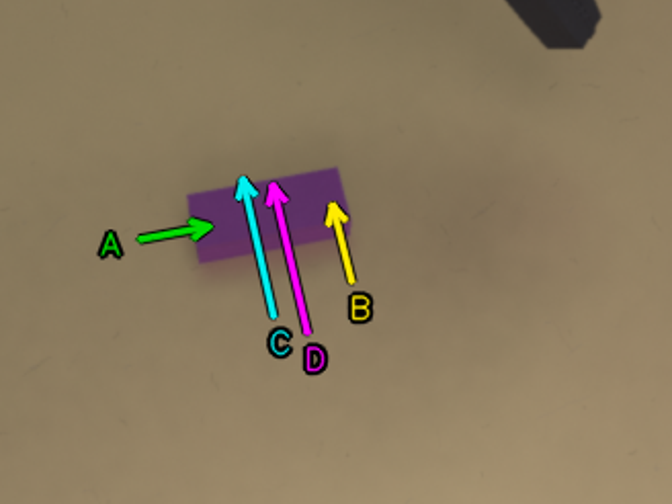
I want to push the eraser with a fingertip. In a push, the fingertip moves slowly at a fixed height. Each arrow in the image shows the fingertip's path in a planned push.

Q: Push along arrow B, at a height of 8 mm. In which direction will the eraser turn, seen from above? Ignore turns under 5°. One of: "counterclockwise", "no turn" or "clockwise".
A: counterclockwise

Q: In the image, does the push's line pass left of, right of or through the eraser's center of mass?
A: Right of it

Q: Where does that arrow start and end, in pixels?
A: From [351, 281] to [332, 205]
